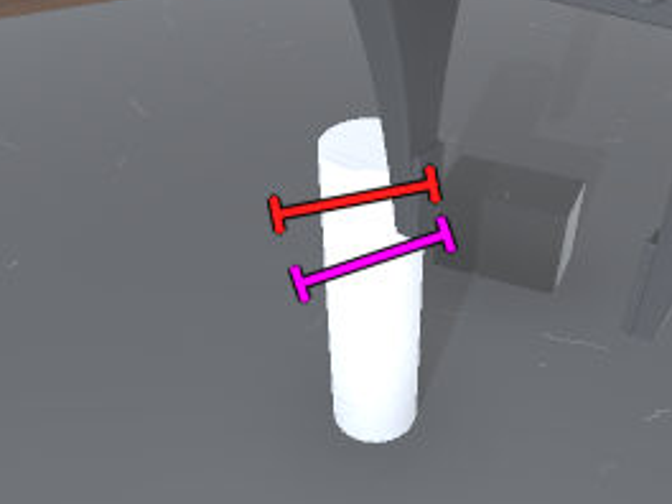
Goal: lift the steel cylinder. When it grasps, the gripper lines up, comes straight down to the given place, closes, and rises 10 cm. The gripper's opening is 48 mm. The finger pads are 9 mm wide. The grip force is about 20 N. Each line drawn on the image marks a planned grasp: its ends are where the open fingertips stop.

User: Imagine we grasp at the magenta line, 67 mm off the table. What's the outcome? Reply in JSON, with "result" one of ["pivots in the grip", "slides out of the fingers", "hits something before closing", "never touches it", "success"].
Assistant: {"result": "success"}
